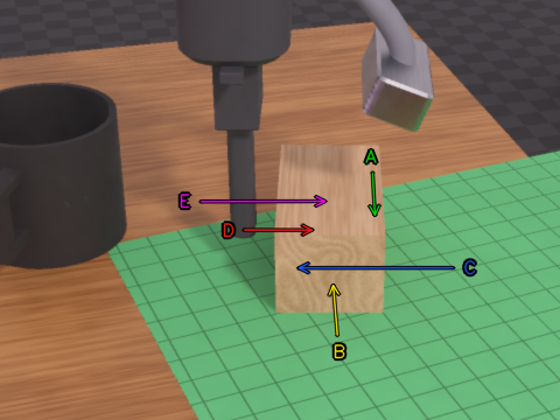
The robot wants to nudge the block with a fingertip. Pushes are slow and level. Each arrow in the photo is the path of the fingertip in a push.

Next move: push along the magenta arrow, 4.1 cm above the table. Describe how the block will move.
It slides along with almost no turn.
